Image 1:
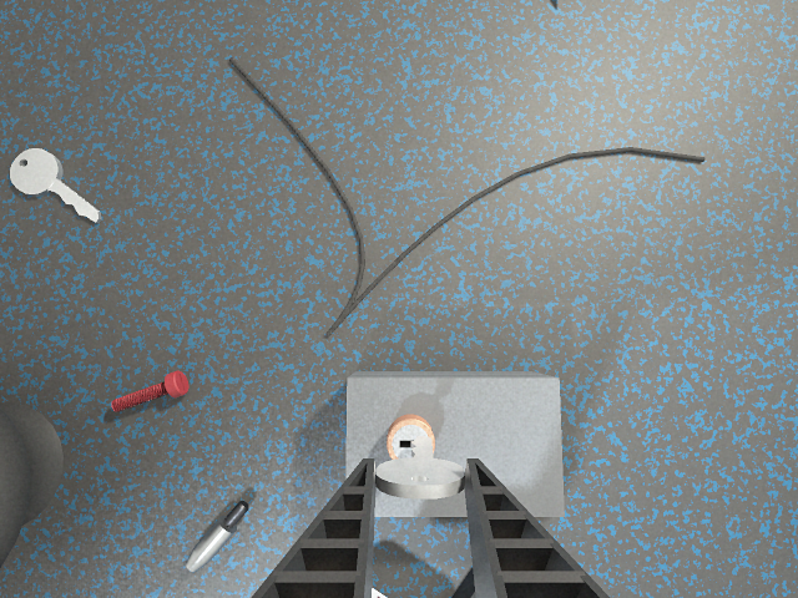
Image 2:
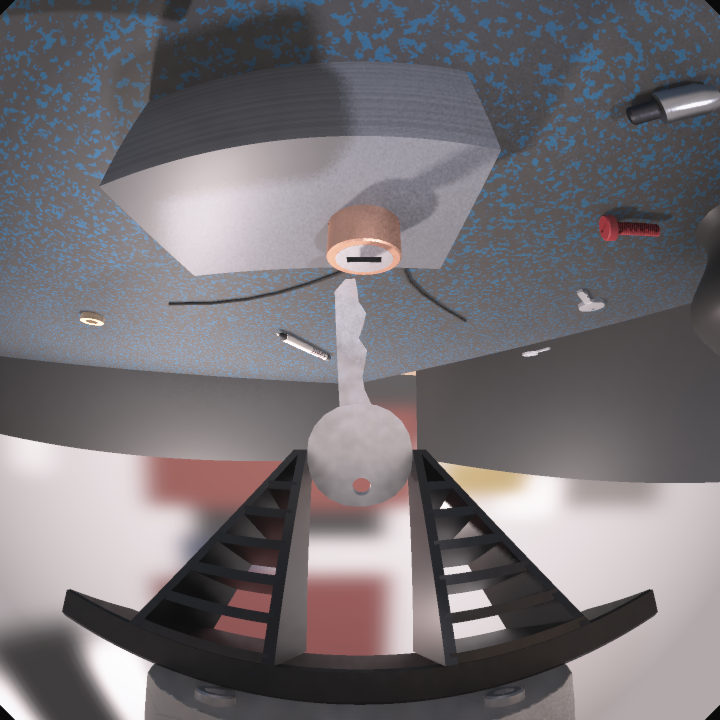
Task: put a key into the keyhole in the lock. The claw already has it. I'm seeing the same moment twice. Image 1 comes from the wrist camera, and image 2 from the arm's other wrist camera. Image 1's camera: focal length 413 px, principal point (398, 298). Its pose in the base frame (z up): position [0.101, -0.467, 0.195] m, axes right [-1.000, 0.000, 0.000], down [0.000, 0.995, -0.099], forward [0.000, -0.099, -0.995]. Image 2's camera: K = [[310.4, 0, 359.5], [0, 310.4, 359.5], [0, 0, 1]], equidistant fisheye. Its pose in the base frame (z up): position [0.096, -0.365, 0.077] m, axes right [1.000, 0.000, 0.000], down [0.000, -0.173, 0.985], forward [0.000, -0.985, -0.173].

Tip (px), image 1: (420, 438)
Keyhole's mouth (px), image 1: (411, 443)
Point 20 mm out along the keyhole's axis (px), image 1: (412, 460)
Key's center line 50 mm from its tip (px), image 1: (419, 489)
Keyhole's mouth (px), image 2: (364, 259)
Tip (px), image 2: (350, 280)
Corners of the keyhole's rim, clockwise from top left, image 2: (346, 256), (381, 256), (381, 262), (347, 262)
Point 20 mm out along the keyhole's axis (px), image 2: (364, 342)
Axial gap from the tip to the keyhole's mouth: 4 mm
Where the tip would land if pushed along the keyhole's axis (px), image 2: (350, 264)
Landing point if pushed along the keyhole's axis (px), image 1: (420, 436)
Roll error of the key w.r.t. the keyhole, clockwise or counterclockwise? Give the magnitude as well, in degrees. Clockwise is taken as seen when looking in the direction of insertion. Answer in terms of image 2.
0°
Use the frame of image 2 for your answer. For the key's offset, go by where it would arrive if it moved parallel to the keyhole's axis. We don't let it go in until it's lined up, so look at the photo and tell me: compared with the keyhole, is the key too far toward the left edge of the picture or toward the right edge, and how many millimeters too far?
Toward the left edge, 3 mm
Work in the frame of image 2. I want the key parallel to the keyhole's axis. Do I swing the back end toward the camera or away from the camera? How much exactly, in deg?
0°
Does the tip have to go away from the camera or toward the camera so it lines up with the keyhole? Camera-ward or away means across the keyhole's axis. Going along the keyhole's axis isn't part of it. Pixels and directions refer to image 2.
Toward
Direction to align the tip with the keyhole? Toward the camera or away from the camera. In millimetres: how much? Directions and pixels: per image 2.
Toward, 3 mm
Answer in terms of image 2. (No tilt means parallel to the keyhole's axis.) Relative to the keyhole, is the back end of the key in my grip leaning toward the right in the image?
Yes
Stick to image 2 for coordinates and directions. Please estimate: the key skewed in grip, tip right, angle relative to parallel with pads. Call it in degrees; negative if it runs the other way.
-3
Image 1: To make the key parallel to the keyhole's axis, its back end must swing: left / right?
Right
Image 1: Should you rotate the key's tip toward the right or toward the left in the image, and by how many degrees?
Toward the left, 3°
